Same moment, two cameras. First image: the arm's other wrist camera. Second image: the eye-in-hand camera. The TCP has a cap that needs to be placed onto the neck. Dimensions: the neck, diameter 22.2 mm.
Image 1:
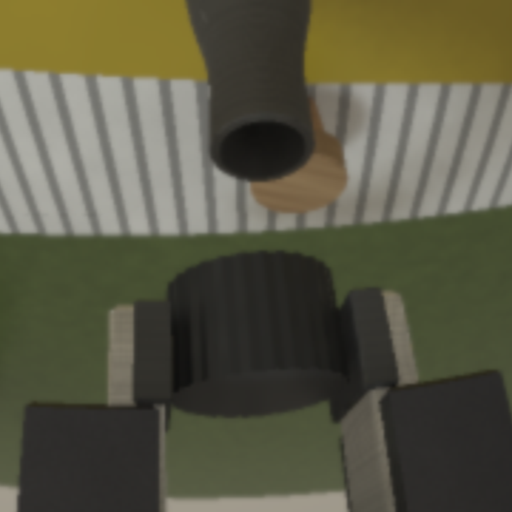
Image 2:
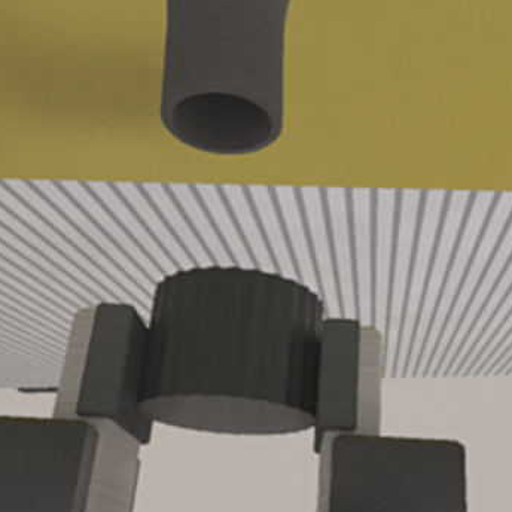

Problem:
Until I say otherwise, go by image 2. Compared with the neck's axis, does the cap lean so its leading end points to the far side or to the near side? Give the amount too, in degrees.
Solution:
4° to the far side

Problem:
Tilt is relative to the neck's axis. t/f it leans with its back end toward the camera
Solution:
true

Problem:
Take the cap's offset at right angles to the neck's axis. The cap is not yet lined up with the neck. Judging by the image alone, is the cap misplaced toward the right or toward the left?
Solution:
Toward the right

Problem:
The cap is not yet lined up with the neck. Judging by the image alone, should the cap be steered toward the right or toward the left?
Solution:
Toward the left

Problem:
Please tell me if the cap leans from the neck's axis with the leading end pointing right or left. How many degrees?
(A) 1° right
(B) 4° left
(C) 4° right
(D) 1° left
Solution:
C

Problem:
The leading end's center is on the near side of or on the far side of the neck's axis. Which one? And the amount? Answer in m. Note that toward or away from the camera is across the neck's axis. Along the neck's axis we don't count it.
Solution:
0.0014 m to the far side

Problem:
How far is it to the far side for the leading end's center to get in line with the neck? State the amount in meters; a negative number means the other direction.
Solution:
-0.0014

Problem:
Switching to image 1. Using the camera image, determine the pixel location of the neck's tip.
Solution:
(262, 150)

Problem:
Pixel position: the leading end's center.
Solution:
(249, 288)

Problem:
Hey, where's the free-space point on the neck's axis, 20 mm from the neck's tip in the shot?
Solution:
(268, 229)

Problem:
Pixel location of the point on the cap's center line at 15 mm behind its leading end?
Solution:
(256, 367)

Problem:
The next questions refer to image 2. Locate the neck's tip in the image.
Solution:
(222, 123)

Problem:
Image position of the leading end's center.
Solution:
(241, 303)

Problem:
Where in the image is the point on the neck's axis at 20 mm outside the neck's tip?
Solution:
(218, 222)

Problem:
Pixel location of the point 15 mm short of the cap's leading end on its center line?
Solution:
(231, 387)

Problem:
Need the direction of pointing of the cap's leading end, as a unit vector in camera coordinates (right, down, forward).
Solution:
[0.04, -0.93, 0.36]

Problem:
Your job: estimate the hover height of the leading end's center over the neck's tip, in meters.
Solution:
0.0342

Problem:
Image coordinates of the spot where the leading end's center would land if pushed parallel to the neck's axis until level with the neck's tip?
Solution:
(246, 130)

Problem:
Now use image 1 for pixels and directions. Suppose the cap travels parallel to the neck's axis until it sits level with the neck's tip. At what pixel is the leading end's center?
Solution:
(243, 144)
